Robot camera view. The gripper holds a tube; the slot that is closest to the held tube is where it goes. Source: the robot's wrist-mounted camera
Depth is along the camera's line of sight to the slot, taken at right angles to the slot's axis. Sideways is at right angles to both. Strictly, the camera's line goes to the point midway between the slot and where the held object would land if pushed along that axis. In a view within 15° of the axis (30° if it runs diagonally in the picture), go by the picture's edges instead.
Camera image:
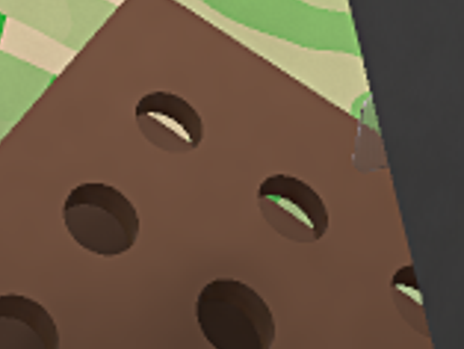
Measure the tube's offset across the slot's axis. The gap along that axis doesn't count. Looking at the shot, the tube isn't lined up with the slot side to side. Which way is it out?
Right

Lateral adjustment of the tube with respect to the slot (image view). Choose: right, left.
Left
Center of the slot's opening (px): (293, 208)
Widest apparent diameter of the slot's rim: 80 px
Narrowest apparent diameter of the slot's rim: 55 px
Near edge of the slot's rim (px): (277, 232)
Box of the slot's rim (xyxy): [257, 175, 328, 242]
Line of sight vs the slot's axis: 43 degrees
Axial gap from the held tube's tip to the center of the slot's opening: 13.1 mm
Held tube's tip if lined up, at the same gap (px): (330, 143)
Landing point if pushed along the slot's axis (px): (321, 229)
